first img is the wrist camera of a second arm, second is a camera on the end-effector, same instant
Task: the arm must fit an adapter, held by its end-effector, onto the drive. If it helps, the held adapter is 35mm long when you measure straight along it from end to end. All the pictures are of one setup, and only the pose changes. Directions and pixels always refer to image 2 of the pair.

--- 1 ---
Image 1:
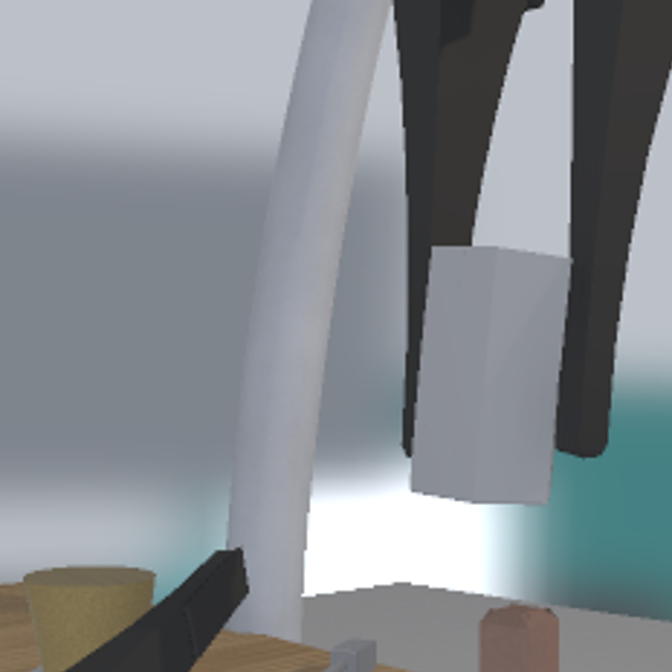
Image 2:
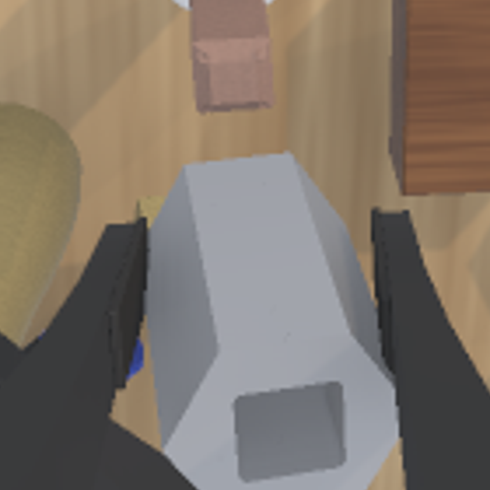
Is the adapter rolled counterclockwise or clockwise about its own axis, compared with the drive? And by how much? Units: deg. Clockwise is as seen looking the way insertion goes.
0 degrees

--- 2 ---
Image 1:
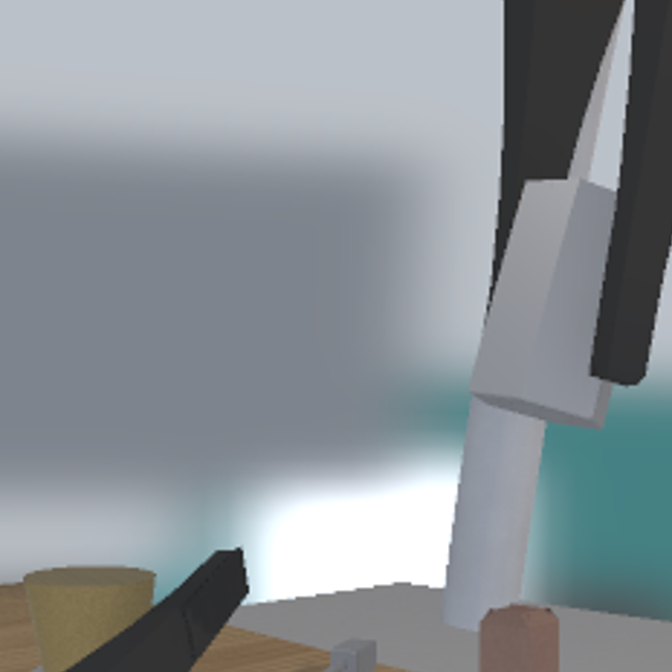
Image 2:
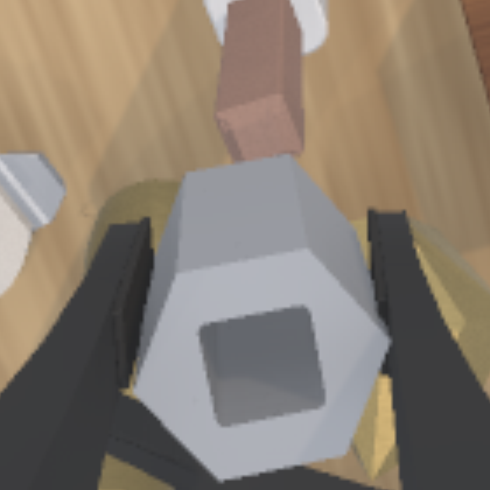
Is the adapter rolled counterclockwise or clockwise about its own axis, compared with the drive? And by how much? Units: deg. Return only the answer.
clockwise, 10 degrees

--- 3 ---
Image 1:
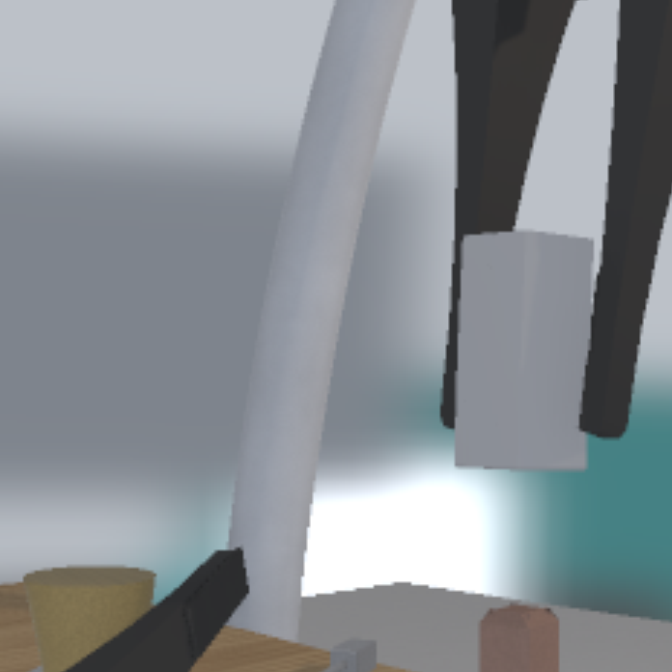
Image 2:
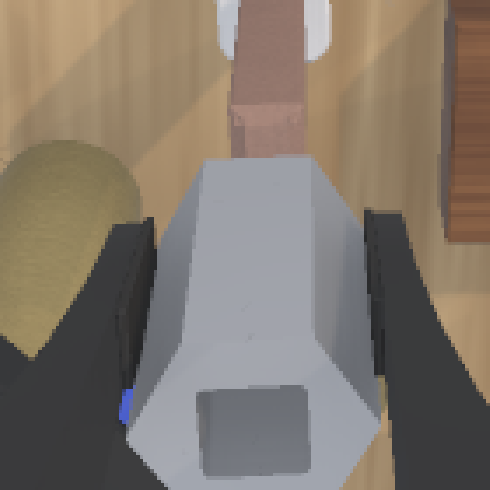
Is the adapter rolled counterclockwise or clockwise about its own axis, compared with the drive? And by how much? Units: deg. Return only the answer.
0 degrees
